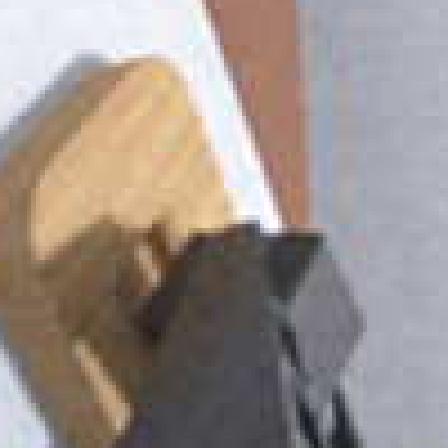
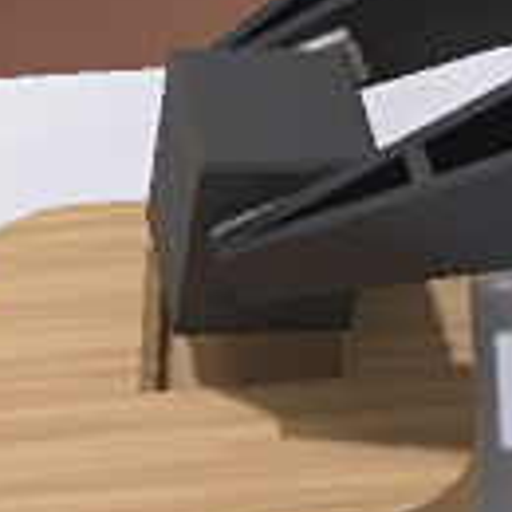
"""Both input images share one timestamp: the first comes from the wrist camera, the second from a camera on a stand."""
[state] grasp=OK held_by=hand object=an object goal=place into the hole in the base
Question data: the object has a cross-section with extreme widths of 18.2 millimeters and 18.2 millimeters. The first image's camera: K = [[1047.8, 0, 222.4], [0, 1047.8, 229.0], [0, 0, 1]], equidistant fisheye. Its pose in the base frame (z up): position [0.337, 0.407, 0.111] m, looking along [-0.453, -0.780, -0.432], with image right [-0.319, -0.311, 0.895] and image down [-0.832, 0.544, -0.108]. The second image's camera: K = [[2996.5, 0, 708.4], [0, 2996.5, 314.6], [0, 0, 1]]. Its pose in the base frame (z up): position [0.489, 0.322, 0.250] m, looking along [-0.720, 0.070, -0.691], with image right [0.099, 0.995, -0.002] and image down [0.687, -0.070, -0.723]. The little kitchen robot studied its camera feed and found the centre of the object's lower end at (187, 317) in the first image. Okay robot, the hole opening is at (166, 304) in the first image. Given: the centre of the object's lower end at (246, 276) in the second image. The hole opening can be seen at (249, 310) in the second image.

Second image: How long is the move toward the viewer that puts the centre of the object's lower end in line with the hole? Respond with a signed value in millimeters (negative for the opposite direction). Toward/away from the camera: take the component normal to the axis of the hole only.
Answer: 2.6

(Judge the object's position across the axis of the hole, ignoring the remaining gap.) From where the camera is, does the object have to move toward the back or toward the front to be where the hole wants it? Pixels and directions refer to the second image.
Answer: front

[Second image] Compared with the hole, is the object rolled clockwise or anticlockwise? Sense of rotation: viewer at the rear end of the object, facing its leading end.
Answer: Anticlockwise

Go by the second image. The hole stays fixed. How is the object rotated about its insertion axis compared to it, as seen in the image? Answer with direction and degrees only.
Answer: counterclockwise 11 degrees
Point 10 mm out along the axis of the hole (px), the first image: (228, 299)
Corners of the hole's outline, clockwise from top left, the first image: (167, 215), (208, 316), (166, 396), (118, 290)
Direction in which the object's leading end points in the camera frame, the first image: [-0.80, -0.02, 0.60]
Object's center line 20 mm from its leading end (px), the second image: (272, 129)
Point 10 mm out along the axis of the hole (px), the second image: (238, 238)
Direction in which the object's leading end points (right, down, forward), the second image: [-0.23, 0.72, 0.66]
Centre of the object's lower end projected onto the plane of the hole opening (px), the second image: (249, 293)
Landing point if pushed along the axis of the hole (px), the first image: (172, 318)

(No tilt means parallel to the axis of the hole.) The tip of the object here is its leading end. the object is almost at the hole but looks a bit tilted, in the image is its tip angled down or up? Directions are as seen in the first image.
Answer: its tip is angled up.

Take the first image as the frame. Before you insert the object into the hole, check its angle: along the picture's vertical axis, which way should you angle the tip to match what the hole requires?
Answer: Down
